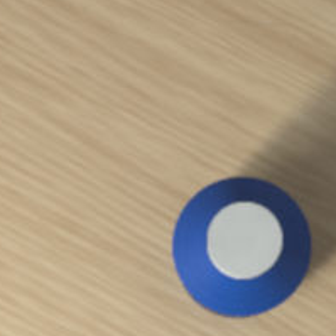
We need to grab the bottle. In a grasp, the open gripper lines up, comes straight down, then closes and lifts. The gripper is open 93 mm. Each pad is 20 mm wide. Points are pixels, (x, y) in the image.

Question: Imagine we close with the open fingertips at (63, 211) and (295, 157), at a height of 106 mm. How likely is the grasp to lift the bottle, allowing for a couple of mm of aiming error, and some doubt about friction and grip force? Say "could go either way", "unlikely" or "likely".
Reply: unlikely
